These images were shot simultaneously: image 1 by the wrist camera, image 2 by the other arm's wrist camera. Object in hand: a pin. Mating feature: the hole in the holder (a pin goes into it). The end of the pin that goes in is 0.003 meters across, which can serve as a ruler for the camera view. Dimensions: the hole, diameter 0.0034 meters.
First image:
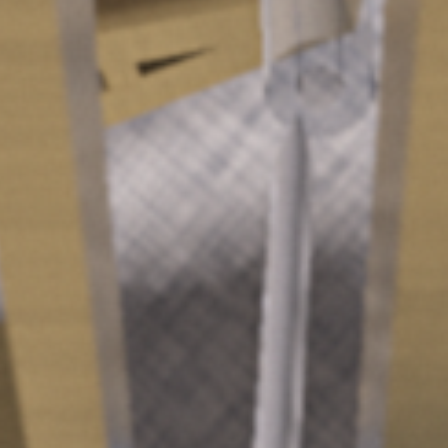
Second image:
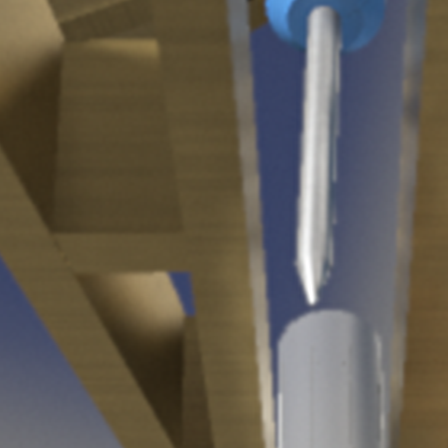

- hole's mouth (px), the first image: (320, 89)
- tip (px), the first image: (297, 117)
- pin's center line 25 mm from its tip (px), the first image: (280, 392)
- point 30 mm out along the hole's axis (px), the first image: (331, 398)
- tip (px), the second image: (312, 304)
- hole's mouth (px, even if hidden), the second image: (330, 349)
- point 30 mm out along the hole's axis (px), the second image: (326, 125)
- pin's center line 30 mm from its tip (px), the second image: (323, 61)
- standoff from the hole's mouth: 3.9 mm
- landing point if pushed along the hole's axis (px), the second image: (312, 335)
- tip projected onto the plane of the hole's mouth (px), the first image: (295, 80)

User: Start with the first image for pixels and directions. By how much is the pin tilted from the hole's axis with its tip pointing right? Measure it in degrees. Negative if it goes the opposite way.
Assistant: 4

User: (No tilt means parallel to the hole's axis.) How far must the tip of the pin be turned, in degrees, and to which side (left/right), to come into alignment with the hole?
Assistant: 4 degrees, left

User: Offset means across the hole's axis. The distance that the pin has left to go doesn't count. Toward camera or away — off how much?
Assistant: 0.9 mm toward the camera.

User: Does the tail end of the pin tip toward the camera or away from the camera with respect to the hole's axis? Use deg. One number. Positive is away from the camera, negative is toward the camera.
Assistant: 4
